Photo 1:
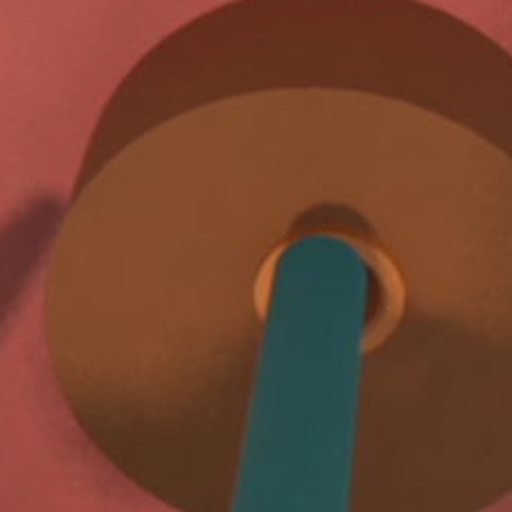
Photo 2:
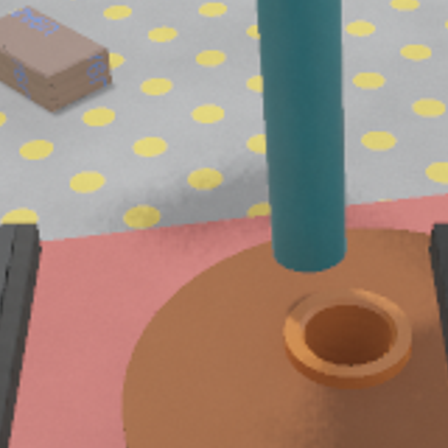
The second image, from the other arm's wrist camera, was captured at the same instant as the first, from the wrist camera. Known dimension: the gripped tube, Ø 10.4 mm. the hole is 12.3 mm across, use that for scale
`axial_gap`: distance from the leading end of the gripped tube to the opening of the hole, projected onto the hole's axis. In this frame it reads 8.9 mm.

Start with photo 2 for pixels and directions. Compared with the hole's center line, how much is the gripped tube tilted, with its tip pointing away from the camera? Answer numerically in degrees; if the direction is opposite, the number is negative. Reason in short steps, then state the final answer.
If it were straight, the gripped tube would be seen about 50° from end-on
It's seen about 54° from end-on
Its back end leans 54 - 50 = 4° farther from the camera, so its tip points closer to the camera
=> -4
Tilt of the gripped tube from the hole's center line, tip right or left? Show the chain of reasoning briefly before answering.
Tip at (309,250)
30 mm back along its center line: (301,57)
If it were straight, that would be at (309,64)
The difference has a component of 8.9 px left
At about 8.01 px/mm, that's 8.9 / 8.01 = 1.1 mm
Its back end leans asin(1.1 / 30) = 2° that way, so its tip points right
=> Right
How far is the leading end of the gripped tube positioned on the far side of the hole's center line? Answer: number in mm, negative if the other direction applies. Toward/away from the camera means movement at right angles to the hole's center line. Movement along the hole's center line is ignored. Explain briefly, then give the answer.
Photo 2: tip at (309,250), hole at (347,330)
Photo 1: tip at (319,276), hole at (328,298)
Let g be the gap along the axis, d the offset away from photo 2's camera, and s the offset to the right in photo 2
s ≈ -5.5 mm
In photo 2 it looks 11.0 mm out along the axis: 0.72 g + 0.69 d + 0.02 s = 11.0
In photo 1 it looks -2.2 mm out along the axis: 0.56 g - 0.72 d + 0.42 s = -2.2
Solving: g = 8.9 mm, d = 6.8 mm
=> 6.8
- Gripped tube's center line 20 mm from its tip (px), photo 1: (306,374)
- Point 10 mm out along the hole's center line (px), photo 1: (323,347)
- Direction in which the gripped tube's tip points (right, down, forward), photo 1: [0.09, -0.64, 0.77]
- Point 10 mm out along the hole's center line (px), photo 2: (349,276)
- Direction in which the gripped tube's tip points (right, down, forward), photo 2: [0.07, 0.83, 0.55]
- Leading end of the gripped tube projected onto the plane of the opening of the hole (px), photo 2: (309,297)
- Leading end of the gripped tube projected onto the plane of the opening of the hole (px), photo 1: (324,234)
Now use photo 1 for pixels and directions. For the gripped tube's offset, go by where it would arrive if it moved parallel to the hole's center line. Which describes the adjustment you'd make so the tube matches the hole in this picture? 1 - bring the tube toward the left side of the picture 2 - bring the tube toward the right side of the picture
2
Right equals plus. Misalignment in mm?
-1.4 mm
